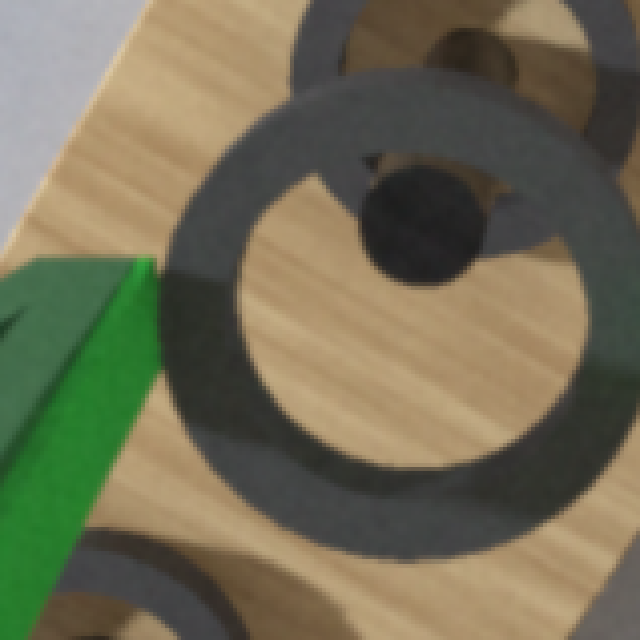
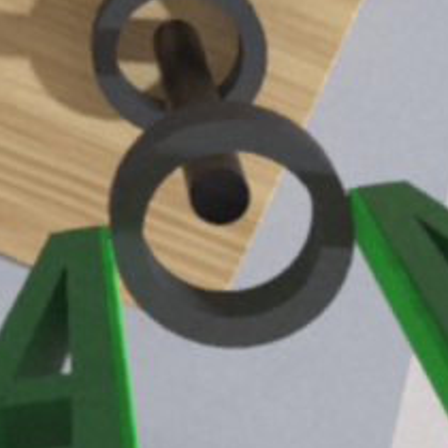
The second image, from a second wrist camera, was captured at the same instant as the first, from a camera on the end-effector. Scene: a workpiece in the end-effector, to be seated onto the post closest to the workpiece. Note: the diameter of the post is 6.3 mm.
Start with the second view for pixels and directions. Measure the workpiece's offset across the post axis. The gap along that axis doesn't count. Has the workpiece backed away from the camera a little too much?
No

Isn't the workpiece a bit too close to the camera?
Yes
